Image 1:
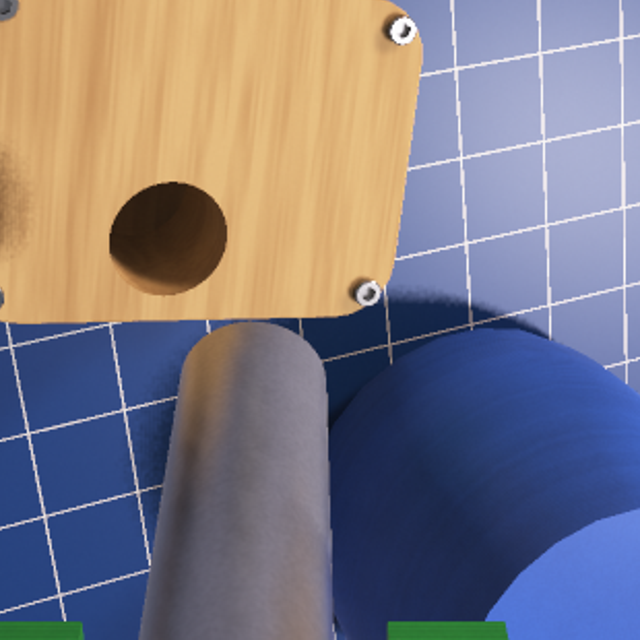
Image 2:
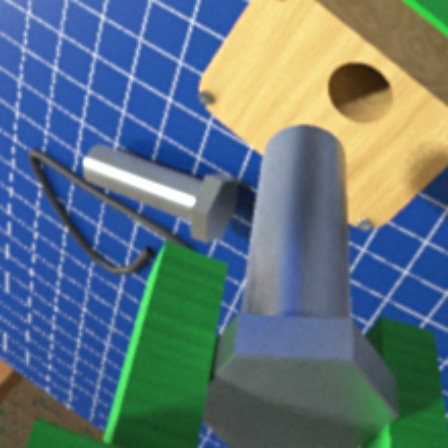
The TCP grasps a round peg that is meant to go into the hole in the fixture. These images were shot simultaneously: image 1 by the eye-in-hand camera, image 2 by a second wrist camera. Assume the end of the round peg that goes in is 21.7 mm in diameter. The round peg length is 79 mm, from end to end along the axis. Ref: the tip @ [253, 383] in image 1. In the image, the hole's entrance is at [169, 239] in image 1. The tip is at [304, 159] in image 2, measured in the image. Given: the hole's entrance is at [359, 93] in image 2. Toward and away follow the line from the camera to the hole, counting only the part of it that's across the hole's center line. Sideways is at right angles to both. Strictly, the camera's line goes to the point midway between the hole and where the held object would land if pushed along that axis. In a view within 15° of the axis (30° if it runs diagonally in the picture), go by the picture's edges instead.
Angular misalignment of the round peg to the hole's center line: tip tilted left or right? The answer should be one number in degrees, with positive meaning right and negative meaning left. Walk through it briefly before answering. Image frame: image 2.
Tip at [304, 159]
50 mm back along its center line: [296, 299]
If it were straight, that would be at [214, 284]
The difference has a component of 75.1 px right
At about 4.93 px/mm, that's 75.1 / 4.93 = 15.2 mm
Its rear end leans asin(15.2 / 50) = 18° that way, so its tip points left
Answer: -18
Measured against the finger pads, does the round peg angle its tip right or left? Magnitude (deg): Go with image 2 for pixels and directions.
0°
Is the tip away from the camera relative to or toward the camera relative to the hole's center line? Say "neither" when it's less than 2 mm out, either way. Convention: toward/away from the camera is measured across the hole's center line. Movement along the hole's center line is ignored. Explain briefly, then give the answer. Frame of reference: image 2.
Image 2: tip at [304, 159], hole at [359, 93]
Image 1: tip at [253, 383], hole at [169, 239]
Let g be the gap along the axis, d the offset away from image 2's camera, and s the offset to the right in image 2
s ≈ -2.1 mm
In image 2 it looks 22.2 mm out along the axis: 0.54 g + 0.84 d + 0.01 s = 22.2
In image 1 it looks 24.8 mm out along the axis: 0.39 g - 0.8 d - 0.46 s = 24.8
Solving: g = 49.8 mm, d = -5.5 mm
Answer: toward
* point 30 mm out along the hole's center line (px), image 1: [208, 301]
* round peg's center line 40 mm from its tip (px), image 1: [240, 581]
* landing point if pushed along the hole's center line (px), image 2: [362, 78]
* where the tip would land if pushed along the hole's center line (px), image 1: [180, 265]
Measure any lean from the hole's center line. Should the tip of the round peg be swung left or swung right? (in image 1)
It should be swung left.
